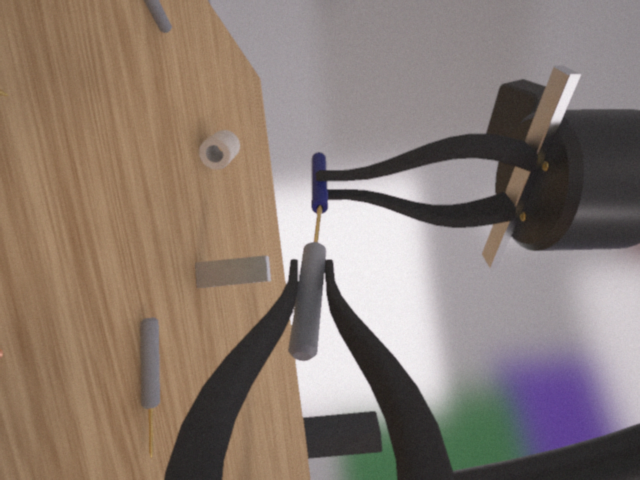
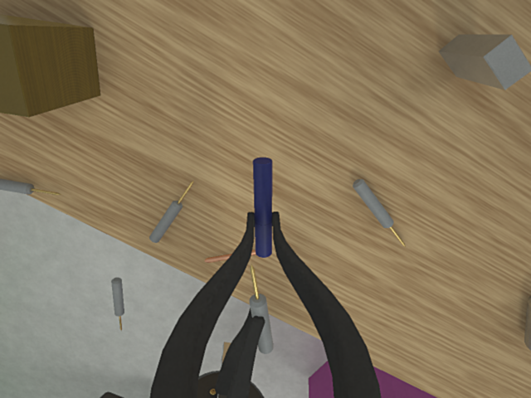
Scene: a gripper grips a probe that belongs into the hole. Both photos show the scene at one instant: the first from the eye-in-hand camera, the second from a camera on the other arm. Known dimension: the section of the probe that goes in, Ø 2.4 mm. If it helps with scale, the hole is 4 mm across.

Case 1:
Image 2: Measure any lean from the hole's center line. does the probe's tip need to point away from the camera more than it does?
yes

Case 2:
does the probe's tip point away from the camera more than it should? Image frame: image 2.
no

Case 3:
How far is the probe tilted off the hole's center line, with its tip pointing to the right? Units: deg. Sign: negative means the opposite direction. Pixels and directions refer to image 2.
-6

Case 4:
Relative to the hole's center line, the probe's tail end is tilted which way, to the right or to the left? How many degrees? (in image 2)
6° right
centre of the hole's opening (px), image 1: x=319, y=207
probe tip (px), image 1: x=320, y=205
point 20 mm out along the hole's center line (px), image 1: x=320, y=231
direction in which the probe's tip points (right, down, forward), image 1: [0.08, -0.71, 0.70]
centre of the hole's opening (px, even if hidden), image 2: x=263, y=252
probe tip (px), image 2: x=251, y=264
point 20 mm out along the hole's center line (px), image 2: x=264, y=280
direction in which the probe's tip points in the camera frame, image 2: [-0.10, -0.82, -0.56]
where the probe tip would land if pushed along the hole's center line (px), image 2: x=251, y=253
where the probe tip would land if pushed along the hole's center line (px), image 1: x=320, y=196
